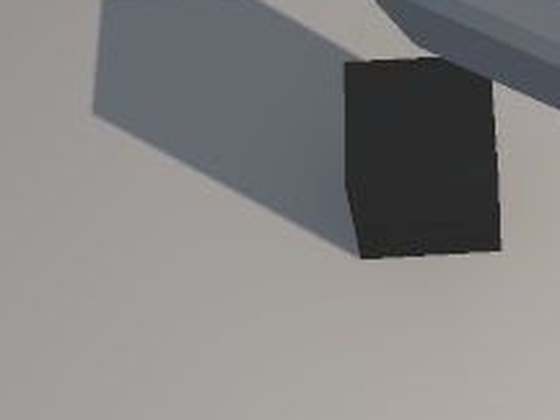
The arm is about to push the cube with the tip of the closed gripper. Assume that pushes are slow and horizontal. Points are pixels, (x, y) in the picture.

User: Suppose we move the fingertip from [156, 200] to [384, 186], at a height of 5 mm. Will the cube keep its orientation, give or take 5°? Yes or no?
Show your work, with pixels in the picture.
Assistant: In the picture, it goes mostly right.
The center of mass is at [424, 158]. Projected to the push's height, it's at [427, 182].
The push's line passes through the center of mass.
Pushing right, through the center of mass, slides it with almost no turn.
Answer: Yes
